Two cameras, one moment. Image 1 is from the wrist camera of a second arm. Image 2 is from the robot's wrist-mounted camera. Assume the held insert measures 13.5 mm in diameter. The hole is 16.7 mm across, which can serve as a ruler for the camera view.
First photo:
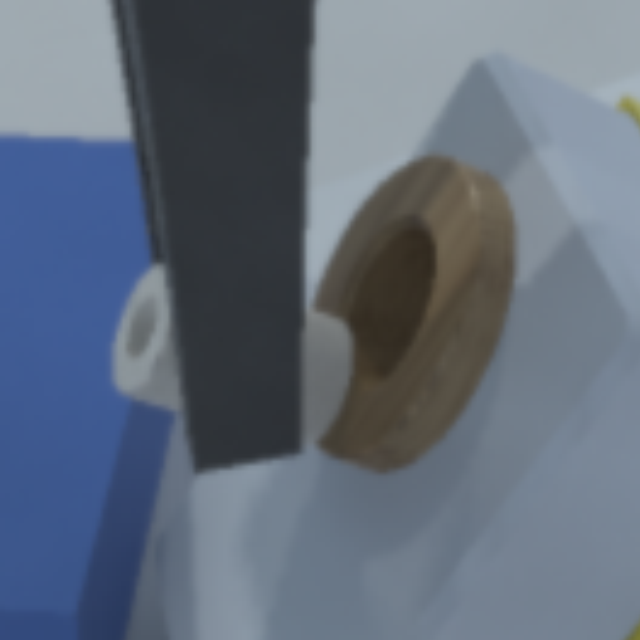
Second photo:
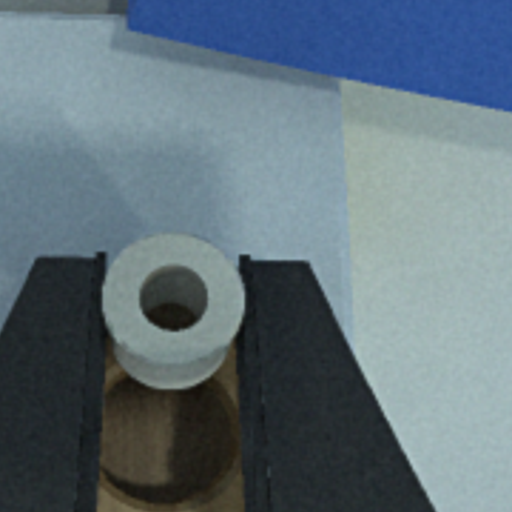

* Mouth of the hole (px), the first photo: [382, 302]
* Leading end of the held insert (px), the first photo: [317, 383]
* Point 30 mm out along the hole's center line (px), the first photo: [114, 196]
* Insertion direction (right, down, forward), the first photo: [0.82, 0.36, 0.45]
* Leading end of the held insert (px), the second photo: [170, 330]
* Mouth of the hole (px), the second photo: [164, 431]
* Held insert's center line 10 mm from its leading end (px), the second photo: [171, 315]
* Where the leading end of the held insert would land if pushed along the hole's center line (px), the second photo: [170, 331]
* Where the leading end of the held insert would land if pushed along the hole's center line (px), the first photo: [323, 385]
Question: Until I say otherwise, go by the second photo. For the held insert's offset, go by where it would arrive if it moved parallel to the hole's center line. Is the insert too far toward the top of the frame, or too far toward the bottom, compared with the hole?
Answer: Too far toward the top
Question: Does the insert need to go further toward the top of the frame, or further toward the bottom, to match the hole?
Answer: Further toward the bottom
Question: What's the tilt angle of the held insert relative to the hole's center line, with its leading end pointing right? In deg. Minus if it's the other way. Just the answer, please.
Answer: 1
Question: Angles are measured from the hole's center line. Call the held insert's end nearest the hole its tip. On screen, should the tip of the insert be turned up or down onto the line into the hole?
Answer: up
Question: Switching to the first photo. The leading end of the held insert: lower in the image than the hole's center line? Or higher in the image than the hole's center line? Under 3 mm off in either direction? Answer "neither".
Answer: Lower
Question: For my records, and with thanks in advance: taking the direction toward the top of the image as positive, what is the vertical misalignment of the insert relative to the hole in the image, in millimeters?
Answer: -10 mm
